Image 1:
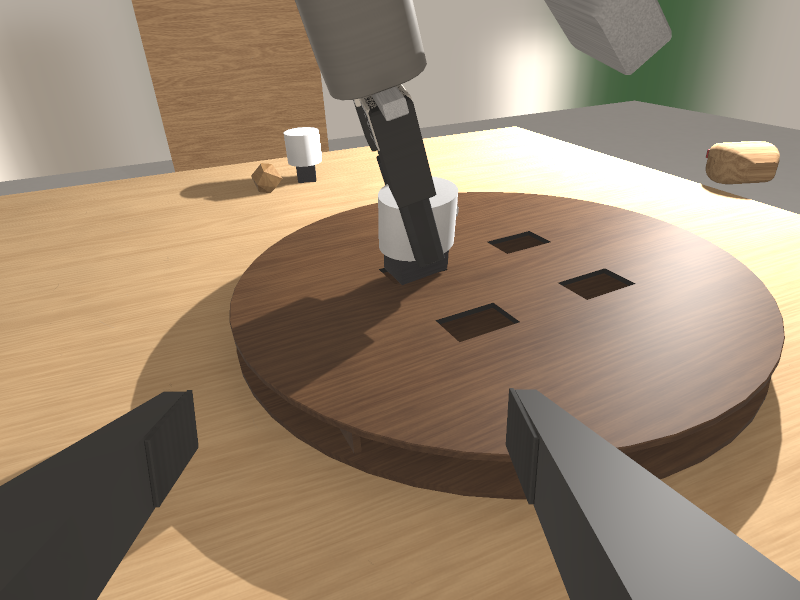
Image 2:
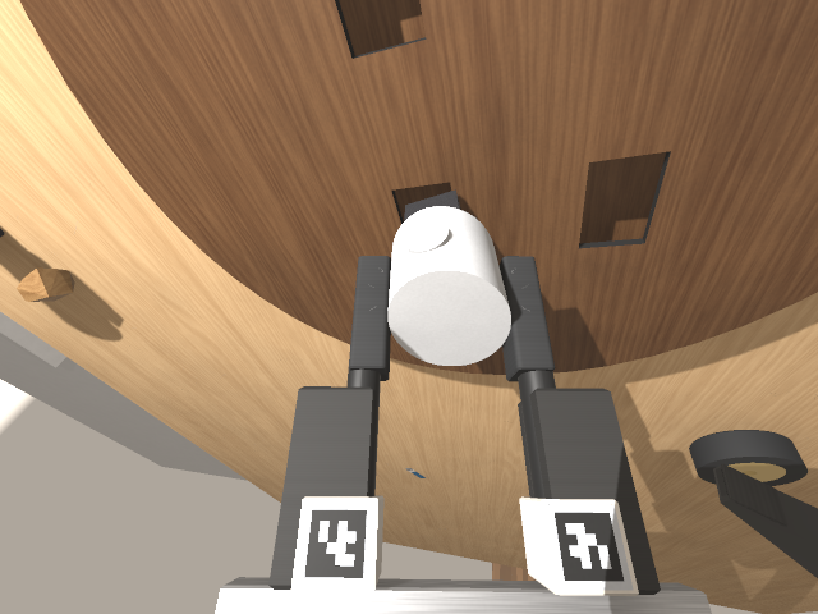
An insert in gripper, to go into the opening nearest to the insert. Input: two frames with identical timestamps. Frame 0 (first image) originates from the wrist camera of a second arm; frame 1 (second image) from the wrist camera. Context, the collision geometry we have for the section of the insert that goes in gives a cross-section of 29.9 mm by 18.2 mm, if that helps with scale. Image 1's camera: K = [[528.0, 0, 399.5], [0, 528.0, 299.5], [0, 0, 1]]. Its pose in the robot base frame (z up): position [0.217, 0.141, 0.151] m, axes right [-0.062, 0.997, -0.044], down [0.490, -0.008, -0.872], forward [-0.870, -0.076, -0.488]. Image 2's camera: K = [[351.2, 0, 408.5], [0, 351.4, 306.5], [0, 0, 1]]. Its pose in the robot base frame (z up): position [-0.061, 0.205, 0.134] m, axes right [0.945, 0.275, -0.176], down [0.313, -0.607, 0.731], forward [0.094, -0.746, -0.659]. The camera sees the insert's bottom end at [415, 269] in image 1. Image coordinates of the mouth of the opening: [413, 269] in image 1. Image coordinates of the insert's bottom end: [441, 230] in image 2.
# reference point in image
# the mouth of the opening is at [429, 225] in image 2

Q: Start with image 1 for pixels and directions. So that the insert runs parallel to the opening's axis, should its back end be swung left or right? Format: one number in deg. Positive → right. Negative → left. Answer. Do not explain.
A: -3
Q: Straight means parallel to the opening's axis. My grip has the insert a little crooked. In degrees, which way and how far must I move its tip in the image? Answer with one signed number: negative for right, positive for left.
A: -3°
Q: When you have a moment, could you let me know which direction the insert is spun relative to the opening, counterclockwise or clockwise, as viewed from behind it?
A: Counterclockwise
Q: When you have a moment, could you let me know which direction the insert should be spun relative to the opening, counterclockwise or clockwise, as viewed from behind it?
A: Clockwise
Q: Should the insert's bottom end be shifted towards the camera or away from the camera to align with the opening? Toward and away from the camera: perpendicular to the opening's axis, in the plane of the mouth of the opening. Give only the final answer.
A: Away
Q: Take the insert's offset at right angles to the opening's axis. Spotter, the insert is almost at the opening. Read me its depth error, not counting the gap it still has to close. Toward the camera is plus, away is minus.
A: +4.6 mm
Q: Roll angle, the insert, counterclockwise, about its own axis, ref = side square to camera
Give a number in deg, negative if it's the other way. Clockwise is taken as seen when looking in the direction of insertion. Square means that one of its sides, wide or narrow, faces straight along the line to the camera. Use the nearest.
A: 34
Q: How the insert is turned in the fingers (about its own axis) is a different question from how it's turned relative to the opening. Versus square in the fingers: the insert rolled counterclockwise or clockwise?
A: Counterclockwise
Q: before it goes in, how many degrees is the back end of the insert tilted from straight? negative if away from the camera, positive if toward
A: +9°
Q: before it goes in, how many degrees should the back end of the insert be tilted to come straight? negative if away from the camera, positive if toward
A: -9°
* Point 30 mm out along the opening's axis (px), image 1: [411, 219]
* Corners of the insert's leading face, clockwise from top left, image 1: [385, 269], [428, 254], [445, 269], [402, 285]
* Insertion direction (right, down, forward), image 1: [0.04, 0.87, 0.49]
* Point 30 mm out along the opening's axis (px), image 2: [416, 279]
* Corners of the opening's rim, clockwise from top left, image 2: [391, 190], [450, 182], [462, 257], [412, 261]
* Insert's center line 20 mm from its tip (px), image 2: [444, 264]
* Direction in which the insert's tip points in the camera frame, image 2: [0.01, -0.73, 0.68]
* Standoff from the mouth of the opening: 2.3 mm
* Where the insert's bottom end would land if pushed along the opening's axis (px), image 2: [441, 226]
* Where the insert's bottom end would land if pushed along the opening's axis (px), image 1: [415, 273]
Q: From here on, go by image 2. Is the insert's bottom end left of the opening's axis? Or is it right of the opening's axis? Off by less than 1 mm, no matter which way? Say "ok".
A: Right
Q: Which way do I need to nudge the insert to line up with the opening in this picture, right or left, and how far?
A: Left, 4.7 mm
